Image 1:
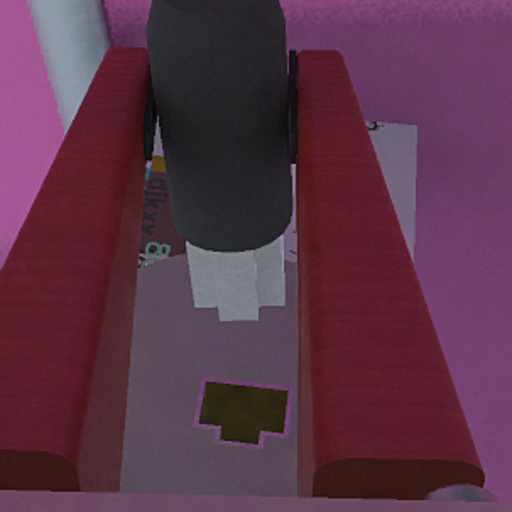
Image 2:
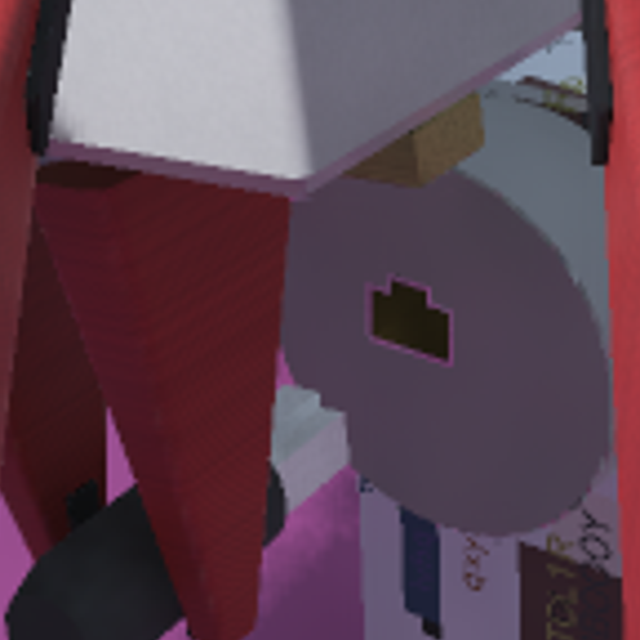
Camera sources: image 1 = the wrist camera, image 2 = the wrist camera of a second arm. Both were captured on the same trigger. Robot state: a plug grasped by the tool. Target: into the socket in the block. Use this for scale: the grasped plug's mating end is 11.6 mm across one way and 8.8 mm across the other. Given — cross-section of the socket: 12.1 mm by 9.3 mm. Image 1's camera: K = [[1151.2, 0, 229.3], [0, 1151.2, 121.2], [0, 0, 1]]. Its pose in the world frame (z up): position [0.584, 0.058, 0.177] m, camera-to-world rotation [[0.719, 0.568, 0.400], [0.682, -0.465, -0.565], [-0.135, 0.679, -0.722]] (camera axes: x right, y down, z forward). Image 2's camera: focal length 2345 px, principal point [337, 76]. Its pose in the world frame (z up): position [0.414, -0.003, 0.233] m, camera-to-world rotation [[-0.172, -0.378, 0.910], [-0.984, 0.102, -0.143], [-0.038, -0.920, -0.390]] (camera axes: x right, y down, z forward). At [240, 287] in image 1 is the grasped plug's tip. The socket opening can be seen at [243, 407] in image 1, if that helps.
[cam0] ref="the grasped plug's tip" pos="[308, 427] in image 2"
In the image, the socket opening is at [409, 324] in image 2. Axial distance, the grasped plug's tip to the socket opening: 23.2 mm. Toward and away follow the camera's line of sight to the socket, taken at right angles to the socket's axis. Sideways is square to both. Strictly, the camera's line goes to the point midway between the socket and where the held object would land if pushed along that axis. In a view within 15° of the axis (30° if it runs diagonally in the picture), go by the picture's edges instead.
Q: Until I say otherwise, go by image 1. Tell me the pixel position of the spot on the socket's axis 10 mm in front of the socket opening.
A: [244, 366]

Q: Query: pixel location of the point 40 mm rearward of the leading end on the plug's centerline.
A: [218, 54]

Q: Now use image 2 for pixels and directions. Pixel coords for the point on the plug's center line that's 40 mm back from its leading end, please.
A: [104, 594]

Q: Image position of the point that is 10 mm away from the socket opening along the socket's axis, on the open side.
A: [364, 357]

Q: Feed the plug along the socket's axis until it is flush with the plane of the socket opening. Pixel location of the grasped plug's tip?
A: [416, 347]

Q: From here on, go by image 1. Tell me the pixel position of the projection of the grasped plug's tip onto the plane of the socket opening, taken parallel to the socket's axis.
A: [239, 388]

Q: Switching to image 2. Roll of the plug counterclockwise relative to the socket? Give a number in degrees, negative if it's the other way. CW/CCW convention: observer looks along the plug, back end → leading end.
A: 6

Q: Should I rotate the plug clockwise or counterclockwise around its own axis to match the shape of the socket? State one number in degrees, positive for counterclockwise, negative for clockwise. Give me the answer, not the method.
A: -6

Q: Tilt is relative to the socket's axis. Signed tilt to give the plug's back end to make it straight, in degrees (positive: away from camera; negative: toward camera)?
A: +3°

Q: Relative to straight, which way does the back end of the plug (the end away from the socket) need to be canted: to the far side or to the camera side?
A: Far side

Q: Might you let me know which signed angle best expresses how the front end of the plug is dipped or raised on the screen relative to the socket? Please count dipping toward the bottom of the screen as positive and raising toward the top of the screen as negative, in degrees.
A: -2°

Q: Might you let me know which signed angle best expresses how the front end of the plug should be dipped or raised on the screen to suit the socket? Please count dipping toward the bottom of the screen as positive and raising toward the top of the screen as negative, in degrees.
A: +2°
